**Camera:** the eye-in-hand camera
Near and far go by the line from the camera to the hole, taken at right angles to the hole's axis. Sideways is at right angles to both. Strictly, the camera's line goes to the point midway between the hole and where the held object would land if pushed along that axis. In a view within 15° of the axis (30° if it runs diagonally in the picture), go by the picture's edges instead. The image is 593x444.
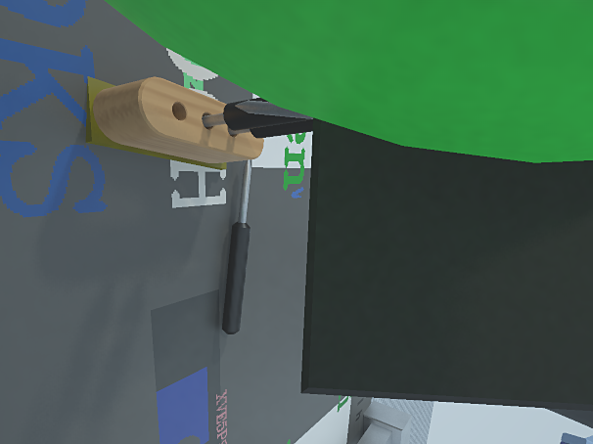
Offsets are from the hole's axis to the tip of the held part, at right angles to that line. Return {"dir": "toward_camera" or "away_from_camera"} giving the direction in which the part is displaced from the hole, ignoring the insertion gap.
{"dir": "away_from_camera"}

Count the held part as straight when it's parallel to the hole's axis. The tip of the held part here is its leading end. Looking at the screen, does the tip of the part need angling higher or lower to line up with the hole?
Lower

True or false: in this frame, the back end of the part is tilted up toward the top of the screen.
False
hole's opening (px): (179, 111)
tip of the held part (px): (235, 105)
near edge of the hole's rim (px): (173, 112)
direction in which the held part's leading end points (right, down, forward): [-0.88, -0.25, 0.41]
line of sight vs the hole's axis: 43 degrees
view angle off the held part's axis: 47 degrees
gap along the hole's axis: 20.2 mm
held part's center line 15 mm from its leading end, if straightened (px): (275, 98)
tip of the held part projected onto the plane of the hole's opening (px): (188, 114)
